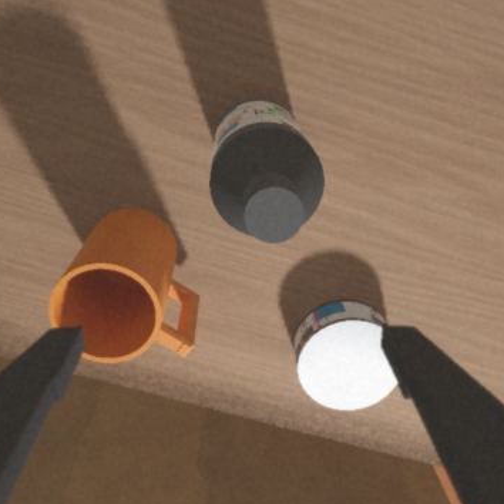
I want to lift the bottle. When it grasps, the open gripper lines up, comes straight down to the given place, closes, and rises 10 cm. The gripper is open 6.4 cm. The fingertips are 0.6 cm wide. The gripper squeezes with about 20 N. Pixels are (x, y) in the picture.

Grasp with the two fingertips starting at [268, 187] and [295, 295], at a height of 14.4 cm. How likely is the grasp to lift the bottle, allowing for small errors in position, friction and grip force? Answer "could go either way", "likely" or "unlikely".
unlikely
